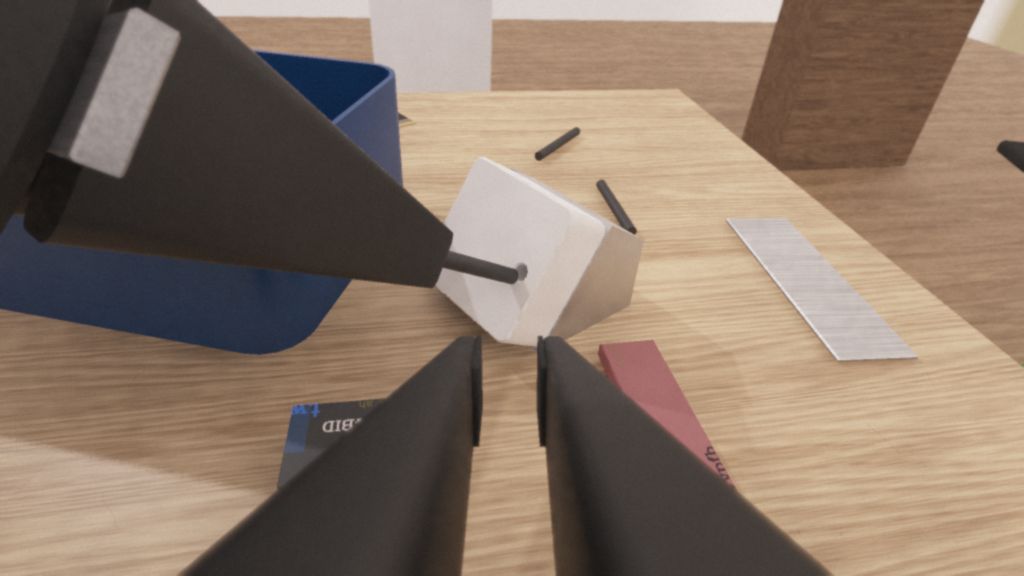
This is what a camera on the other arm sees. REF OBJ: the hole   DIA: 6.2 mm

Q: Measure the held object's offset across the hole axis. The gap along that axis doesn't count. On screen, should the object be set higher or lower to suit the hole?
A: higher
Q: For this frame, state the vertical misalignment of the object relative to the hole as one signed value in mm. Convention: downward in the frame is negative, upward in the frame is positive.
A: -2.1 mm
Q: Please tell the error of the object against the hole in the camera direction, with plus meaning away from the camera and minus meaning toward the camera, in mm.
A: +1.9 mm
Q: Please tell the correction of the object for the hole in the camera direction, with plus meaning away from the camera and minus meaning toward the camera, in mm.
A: -1.9 mm
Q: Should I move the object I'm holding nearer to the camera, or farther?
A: I should move it nearer.
